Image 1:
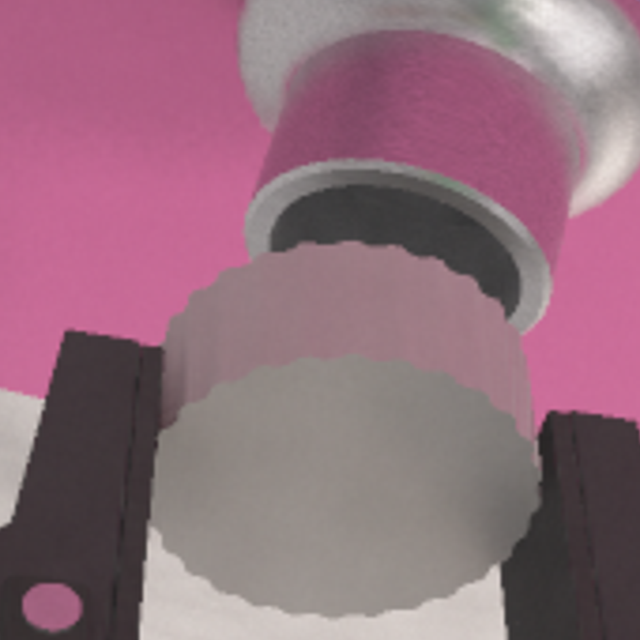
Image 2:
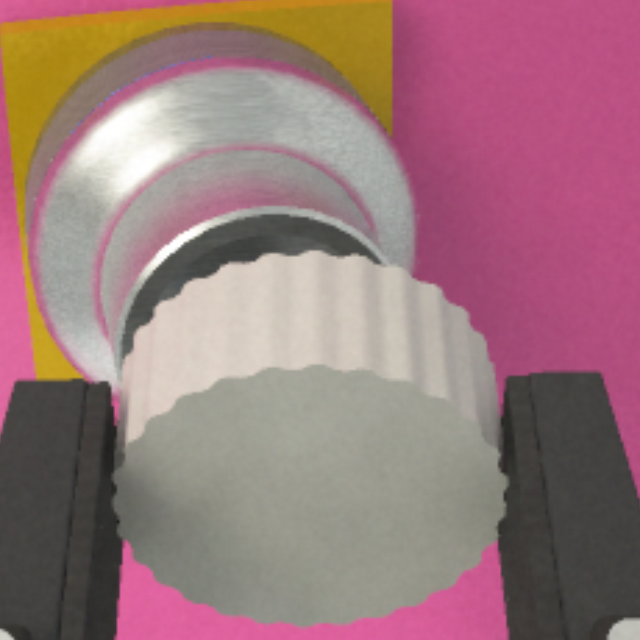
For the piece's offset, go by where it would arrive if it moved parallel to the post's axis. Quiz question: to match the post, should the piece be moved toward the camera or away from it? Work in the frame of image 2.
Away from it

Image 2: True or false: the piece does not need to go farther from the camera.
False

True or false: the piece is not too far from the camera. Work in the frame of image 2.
True

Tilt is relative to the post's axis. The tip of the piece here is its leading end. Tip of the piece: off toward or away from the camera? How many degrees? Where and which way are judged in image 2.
Toward, 12°

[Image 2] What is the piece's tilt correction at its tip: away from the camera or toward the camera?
The tip needs 12° away from the camera.

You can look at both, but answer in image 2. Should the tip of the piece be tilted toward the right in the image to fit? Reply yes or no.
no

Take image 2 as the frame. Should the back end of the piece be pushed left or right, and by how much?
Right, 15°

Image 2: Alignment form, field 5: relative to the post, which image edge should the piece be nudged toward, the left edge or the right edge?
Left edge

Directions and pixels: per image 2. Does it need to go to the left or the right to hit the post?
left
